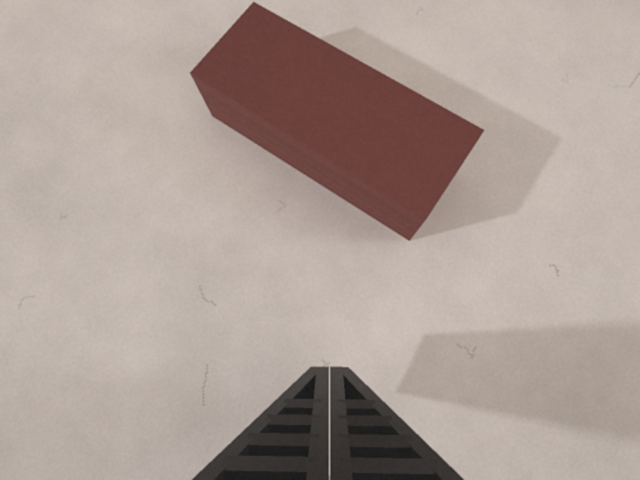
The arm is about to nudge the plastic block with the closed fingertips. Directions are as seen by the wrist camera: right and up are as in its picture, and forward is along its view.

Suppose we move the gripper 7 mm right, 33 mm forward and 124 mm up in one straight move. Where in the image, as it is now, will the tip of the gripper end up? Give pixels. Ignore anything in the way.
(347, 12)

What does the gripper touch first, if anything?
The plastic block
